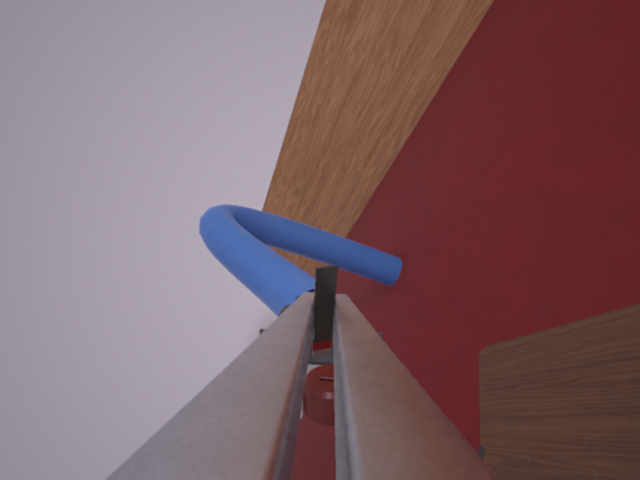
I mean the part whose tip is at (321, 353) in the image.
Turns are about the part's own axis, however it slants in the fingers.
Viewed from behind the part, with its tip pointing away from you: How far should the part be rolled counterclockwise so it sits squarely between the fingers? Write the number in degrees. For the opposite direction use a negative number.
-17

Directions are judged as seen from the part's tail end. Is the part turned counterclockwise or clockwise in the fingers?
counterclockwise

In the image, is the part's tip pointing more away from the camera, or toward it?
away

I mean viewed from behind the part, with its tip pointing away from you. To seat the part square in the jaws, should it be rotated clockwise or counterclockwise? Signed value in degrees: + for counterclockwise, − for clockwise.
-17
